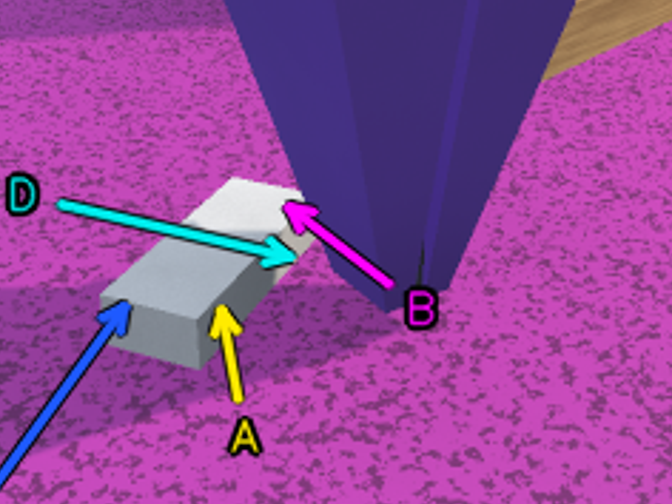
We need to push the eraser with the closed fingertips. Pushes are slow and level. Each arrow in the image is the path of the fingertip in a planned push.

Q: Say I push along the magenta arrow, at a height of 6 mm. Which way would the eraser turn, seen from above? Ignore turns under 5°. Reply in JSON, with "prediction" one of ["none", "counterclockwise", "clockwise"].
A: {"prediction": "counterclockwise"}

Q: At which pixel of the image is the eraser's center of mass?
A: (218, 263)
